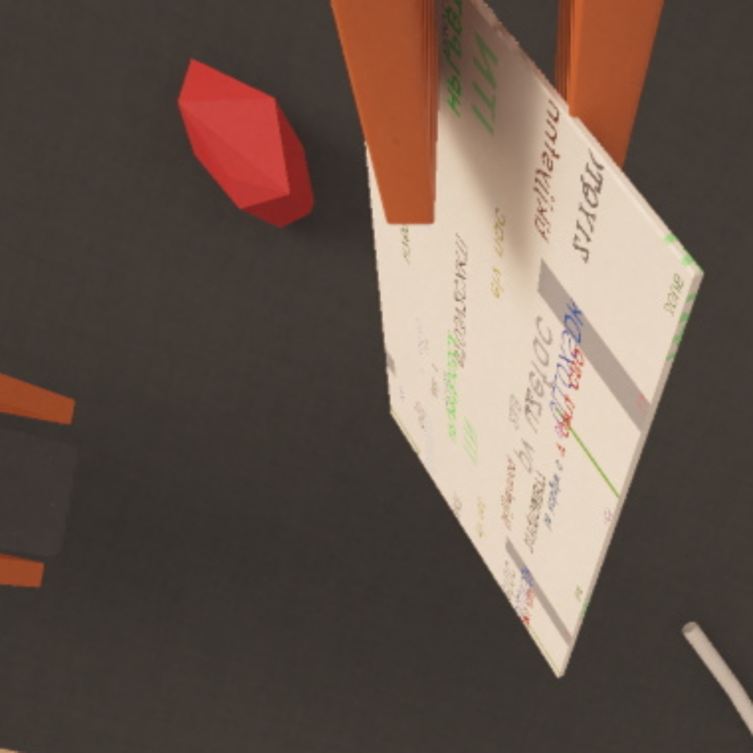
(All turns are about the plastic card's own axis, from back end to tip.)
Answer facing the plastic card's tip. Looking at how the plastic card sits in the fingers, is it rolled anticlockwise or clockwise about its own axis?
Clockwise

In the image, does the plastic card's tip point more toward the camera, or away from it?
Away

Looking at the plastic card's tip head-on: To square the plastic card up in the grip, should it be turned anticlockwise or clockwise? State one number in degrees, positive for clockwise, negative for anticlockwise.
-30

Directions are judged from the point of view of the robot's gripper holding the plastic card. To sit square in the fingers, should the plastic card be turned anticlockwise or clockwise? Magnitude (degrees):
30° clockwise

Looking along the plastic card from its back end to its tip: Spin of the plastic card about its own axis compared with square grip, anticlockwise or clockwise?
Anticlockwise
